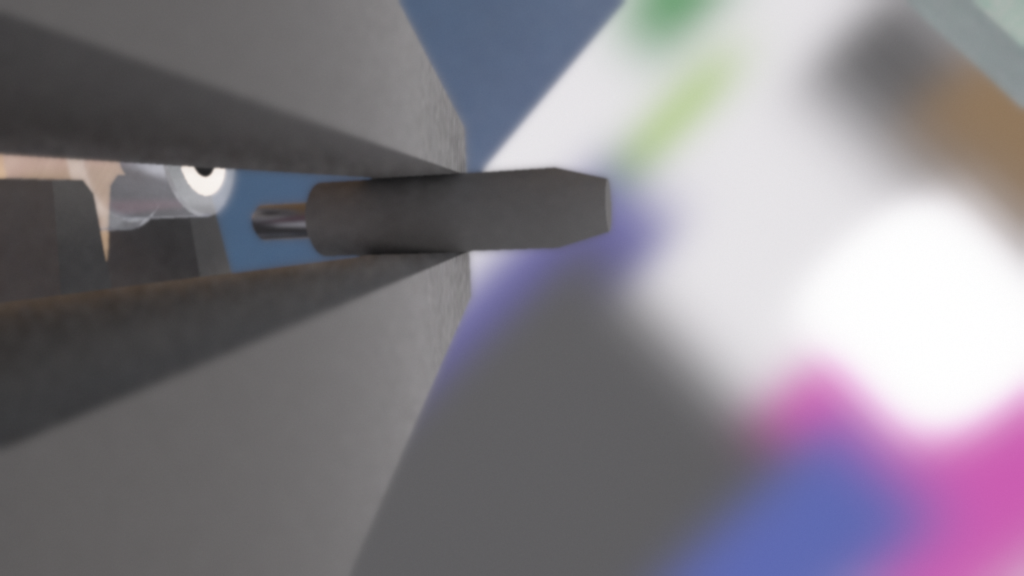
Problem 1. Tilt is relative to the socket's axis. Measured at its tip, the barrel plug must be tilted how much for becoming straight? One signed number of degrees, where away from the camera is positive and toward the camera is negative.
-4°
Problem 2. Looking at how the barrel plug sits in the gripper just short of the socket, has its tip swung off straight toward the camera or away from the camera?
Its tip has swung 4° away from the camera.
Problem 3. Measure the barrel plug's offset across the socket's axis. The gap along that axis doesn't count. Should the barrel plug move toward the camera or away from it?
toward
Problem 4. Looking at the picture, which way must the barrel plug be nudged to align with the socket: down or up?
Up
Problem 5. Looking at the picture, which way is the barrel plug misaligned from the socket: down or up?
Down
